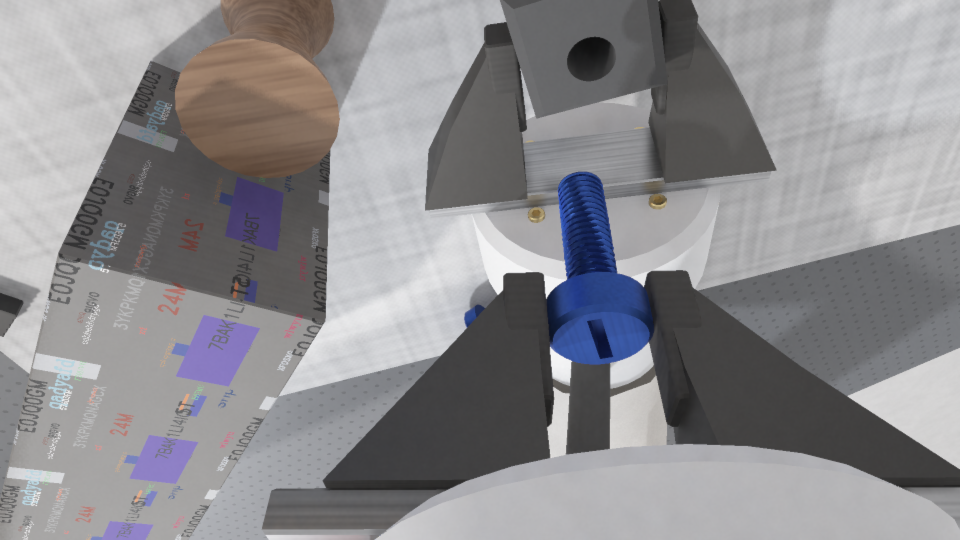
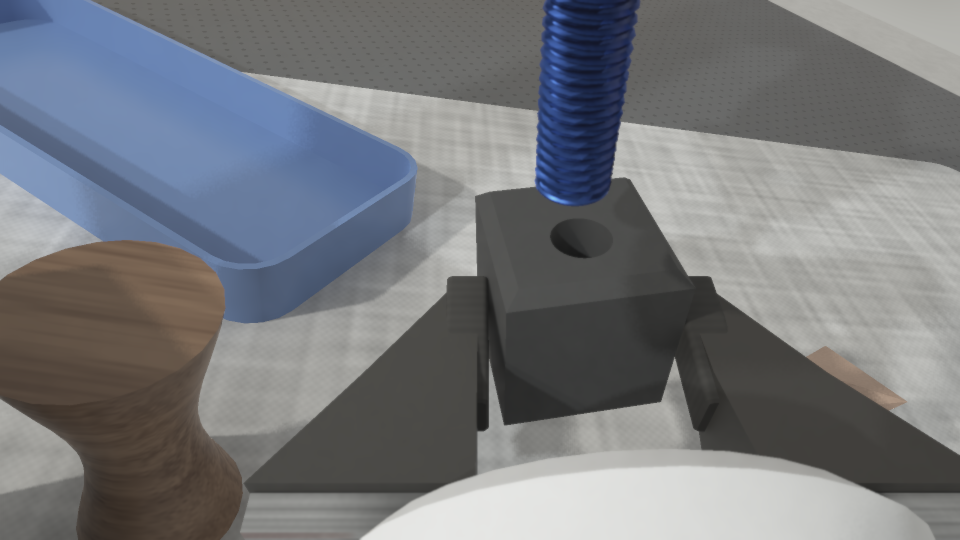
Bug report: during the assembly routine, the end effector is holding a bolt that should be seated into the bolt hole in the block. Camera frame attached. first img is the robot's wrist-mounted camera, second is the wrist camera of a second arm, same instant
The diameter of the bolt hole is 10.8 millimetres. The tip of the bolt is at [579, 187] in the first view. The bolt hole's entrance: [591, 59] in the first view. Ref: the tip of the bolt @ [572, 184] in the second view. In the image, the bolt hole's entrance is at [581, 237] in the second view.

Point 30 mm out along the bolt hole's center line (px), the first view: [608, 142]
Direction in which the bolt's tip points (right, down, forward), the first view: [0.01, -0.77, 0.64]
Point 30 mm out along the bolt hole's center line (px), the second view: [601, 73]
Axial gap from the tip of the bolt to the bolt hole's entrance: 22.9 mm
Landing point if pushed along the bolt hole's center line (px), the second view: [559, 307]
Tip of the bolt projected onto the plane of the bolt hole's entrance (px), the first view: [570, 124]

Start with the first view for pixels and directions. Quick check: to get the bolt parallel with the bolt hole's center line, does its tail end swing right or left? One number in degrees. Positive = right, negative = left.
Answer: 1

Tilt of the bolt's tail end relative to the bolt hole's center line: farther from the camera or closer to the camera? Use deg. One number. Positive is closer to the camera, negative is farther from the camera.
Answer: -2

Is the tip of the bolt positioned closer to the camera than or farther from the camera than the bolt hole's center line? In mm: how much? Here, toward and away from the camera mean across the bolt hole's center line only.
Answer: 16.0 mm farther

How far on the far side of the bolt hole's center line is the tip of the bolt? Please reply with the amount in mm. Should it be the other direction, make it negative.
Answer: 16.0

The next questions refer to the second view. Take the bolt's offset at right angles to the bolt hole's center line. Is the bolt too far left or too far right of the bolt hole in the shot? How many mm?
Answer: Left, 2.2 mm

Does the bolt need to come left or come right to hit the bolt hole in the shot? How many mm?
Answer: Right, 2.2 mm
